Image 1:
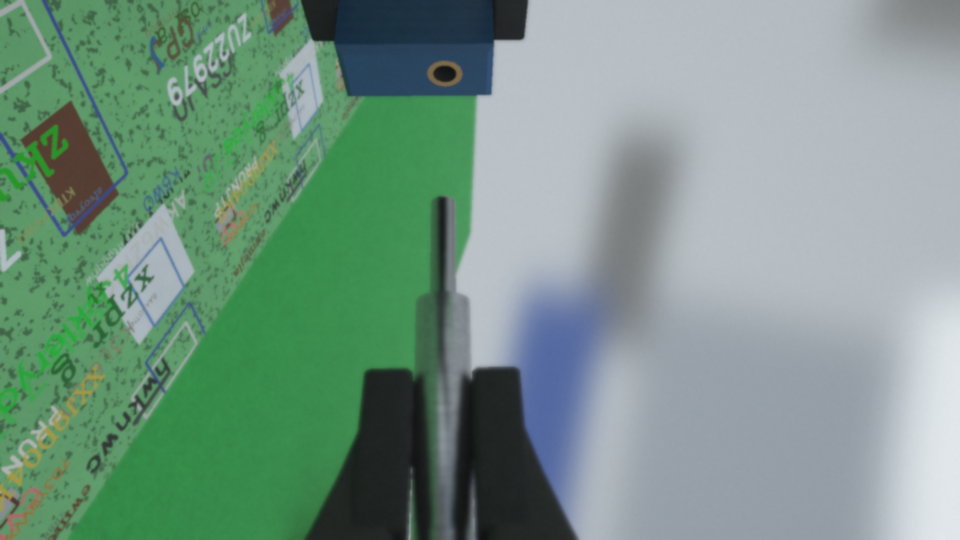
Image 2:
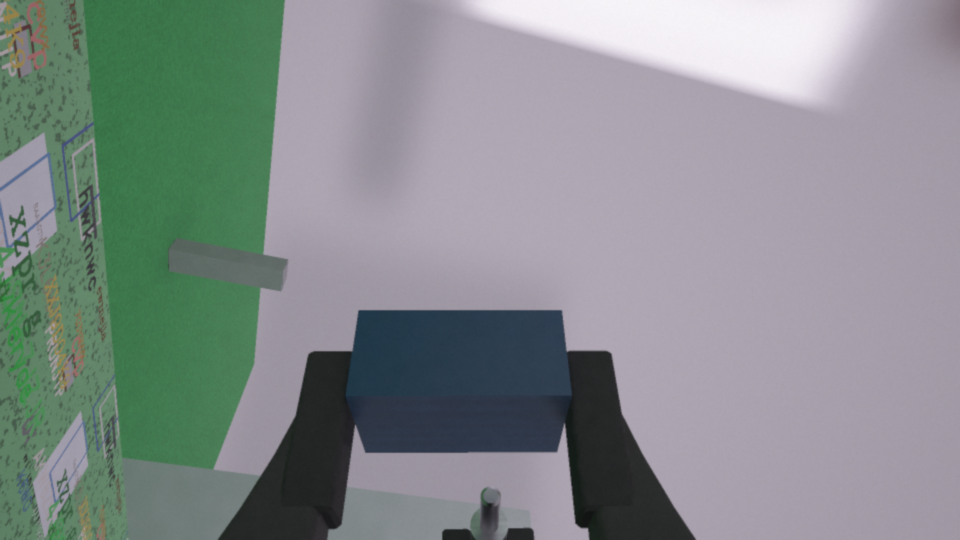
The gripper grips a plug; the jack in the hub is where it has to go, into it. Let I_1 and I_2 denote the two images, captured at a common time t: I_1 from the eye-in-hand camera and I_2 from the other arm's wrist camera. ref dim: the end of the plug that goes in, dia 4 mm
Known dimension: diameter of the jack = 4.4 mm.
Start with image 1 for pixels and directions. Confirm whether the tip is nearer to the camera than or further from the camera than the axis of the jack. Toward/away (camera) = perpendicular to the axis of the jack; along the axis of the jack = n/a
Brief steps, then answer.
Image 1: tip at [443, 199], jack at [444, 73]
Image 2: tip at [490, 495], jack at [495, 418]
Let g be the gap along the axis, d the offset away from image 1's camera, and s the offset to the right in image 1
s ≈ -0.3 mm
In image 1 it looks 19.5 mm out along the axis: 0.72 g + 0.69 d = 19.5
In image 2 it looks 14.3 mm out along the axis: 0.43 g - 0.9 d - 0.1 s = 14.3
Solving: g = 29.0 mm, d = -2.0 mm
So: Nearer
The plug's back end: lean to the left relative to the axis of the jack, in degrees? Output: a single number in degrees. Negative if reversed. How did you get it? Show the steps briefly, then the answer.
Tip at [443, 199]
50 mm back along its center line: [442, 536]
If it were straight, that would be at [442, 536]
The difference has a component of 0.0 px to the right
At about 7.95 px/mm, that's 0.0 / 7.95 = 0.0 mm
Its back end leans asin(0.0 / 50) = 0° that way
So: 0
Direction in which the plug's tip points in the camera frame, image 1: [-0.02, -0.90, 0.44]
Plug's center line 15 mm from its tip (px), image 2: [489, 520]
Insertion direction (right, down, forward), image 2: [0.00, -0.64, -0.77]
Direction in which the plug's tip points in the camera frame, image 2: [0.00, -0.64, -0.77]
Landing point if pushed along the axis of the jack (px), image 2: [494, 430]
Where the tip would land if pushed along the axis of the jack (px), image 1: [443, 65]
